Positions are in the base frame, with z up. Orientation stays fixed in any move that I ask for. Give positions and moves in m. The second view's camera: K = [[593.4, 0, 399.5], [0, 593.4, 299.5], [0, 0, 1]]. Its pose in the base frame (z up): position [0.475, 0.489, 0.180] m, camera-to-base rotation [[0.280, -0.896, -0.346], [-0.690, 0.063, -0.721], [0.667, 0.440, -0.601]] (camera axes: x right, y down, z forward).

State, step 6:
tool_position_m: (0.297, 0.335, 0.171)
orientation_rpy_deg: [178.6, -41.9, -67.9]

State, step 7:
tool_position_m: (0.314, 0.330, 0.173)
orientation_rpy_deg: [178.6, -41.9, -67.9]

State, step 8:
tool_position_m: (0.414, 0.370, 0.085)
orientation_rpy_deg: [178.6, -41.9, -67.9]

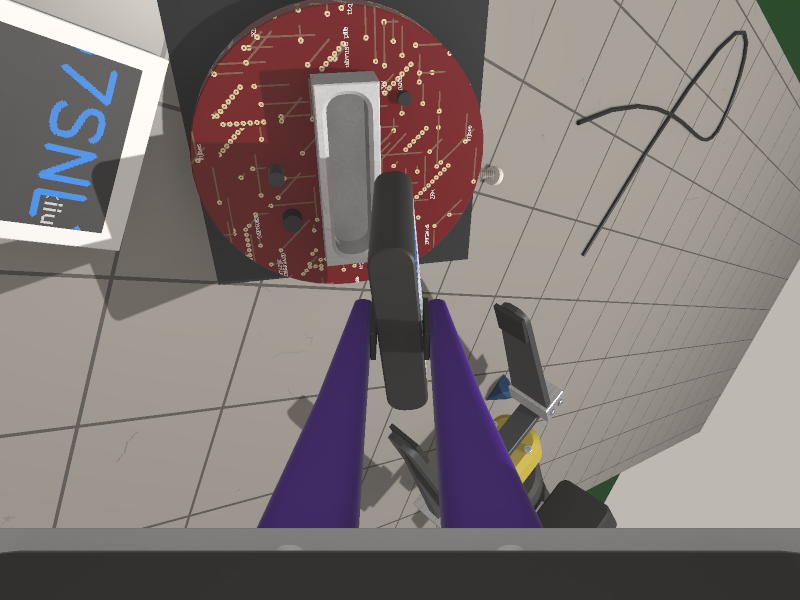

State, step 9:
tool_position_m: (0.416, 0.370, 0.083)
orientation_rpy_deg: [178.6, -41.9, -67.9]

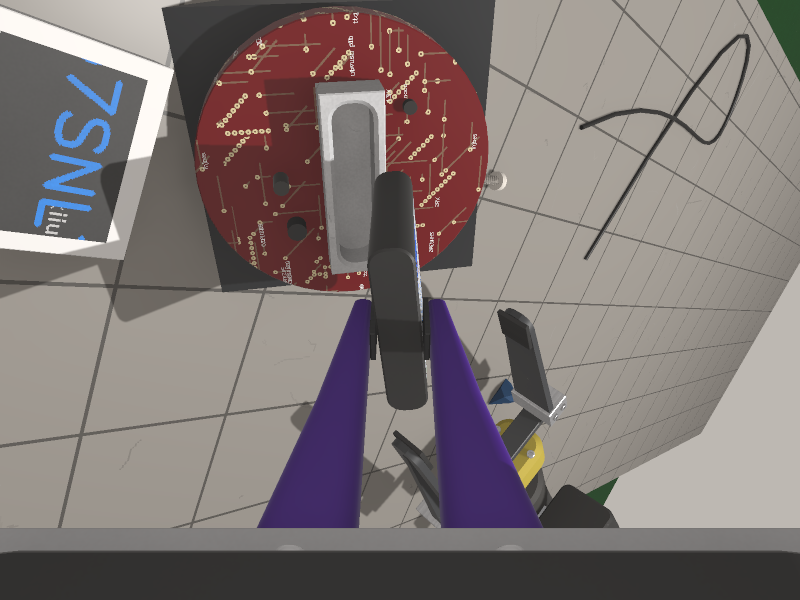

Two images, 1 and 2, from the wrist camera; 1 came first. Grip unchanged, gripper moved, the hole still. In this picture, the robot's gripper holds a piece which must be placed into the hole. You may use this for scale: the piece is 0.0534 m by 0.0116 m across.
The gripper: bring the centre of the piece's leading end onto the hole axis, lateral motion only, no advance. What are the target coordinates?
(0.428, 0.387, 0.077)
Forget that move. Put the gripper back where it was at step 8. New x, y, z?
(0.414, 0.370, 0.085)
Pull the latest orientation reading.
[178.6, -41.9, -67.9]
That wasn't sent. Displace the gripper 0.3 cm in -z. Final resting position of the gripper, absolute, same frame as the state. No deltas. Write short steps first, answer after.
Now at (0.416, 0.370, 0.083)
Move by (0.000, 0.000, -0.003)
x: 0.416 + 0.000 = 0.416
y: 0.370 + 0.000 = 0.370
z: 0.083 - 0.003 = 0.080
Answer: (0.416, 0.370, 0.080)
